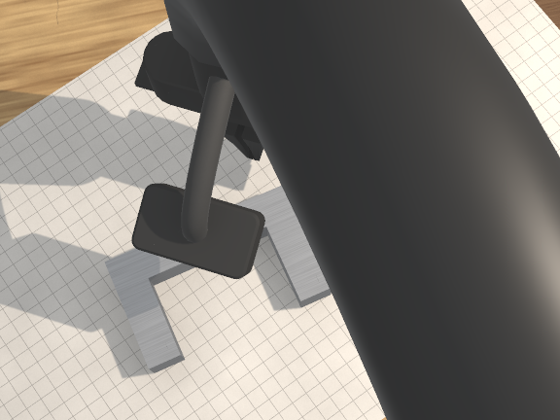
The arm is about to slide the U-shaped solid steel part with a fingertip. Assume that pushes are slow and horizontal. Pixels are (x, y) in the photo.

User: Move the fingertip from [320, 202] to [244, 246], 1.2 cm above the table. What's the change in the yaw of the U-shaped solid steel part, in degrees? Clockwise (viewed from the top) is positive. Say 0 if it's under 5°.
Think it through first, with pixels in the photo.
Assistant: In the photo, it goes mostly left.
The center of mass is at [213, 265].
The push's line passes through the center of mass.
Pushing left, through the center of mass, slides it with almost no turn.
Answer: 0
